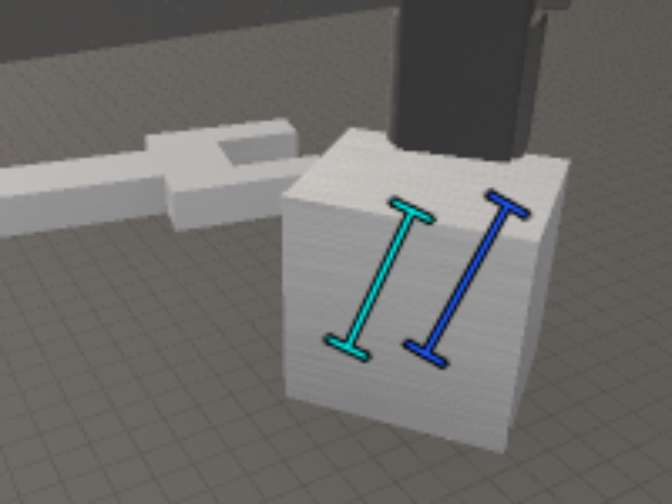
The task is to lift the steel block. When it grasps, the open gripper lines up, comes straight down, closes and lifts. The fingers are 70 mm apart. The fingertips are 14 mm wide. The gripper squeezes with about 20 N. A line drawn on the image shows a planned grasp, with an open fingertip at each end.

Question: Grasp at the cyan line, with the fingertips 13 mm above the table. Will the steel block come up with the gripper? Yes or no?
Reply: No
